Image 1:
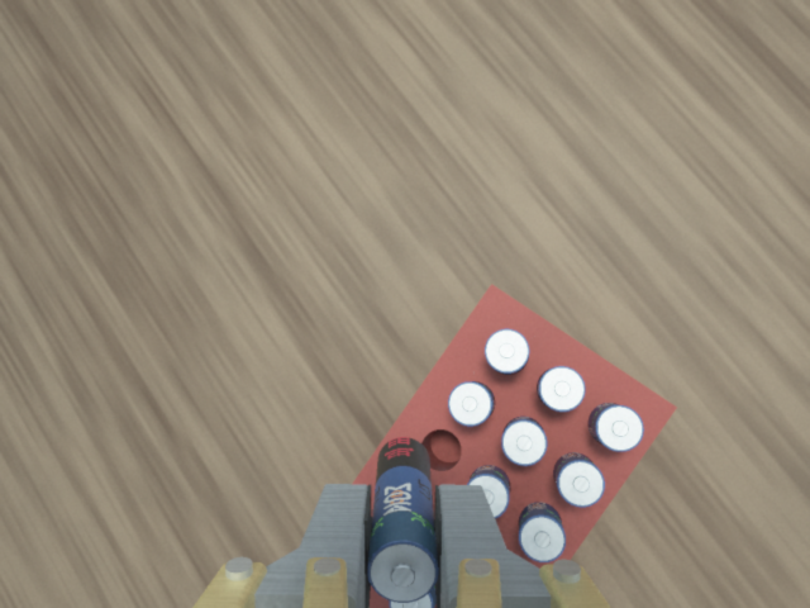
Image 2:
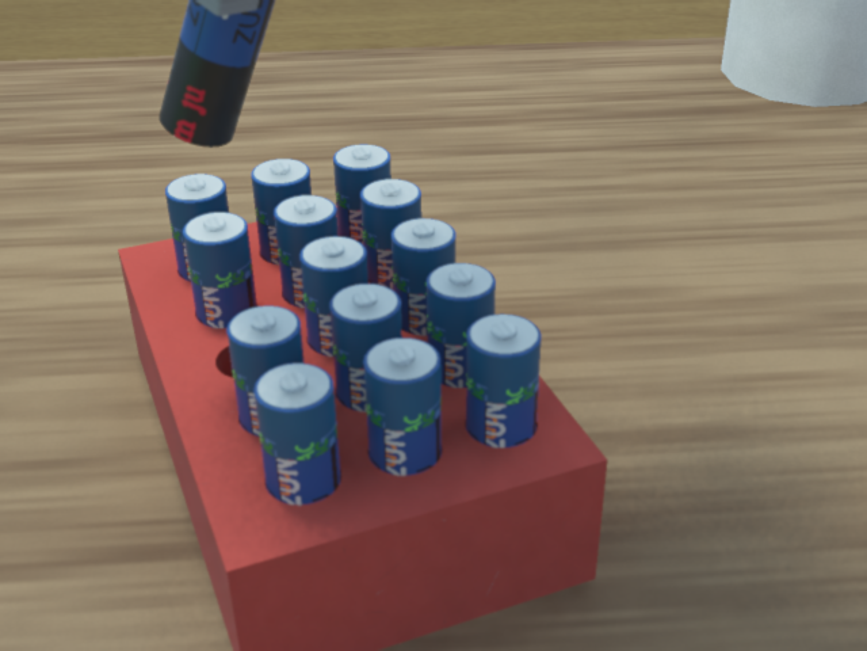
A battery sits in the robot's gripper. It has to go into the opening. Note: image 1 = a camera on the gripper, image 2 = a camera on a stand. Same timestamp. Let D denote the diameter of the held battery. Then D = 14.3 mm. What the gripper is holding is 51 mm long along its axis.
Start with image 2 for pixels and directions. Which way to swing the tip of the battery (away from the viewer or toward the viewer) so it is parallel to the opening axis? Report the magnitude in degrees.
8° toward

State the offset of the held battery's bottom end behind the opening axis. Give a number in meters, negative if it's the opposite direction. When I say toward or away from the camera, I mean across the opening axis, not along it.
-0.0009

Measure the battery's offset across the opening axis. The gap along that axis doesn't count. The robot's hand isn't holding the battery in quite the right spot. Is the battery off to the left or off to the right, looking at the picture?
It's off to the left.

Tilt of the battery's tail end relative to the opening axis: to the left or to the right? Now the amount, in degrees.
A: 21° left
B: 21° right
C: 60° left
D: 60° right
B

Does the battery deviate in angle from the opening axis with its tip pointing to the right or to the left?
left
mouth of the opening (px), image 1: (440, 450)
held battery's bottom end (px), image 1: (403, 460)
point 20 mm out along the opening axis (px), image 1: (433, 456)
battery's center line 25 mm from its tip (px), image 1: (403, 508)
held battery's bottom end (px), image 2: (196, 127)
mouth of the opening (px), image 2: (248, 358)
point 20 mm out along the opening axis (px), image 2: (239, 282)
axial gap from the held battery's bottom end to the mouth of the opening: 0.0561 m
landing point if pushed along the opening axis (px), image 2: (229, 364)
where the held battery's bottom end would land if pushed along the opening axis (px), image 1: (430, 443)

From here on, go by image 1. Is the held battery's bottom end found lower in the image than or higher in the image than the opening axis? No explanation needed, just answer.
higher

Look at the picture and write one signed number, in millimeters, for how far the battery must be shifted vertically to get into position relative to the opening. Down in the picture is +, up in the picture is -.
+2.4 mm
